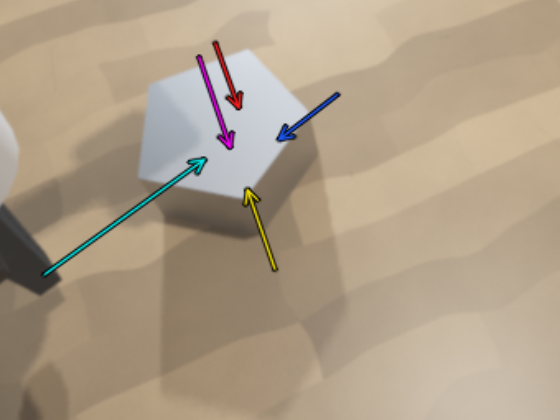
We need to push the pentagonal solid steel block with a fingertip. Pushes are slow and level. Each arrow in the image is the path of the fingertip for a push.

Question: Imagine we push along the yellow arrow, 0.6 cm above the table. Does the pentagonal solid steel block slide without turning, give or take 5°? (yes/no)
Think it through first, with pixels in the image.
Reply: The push goes from (275, 269) to (247, 189).
In the image, it goes mostly up.
The center of mass is at (227, 143). Projected to the push's height, it's at (232, 155).
The push's line passes through the center of mass.
Pushing up, through the center of mass, slides it with almost no turn.
Answer: yes
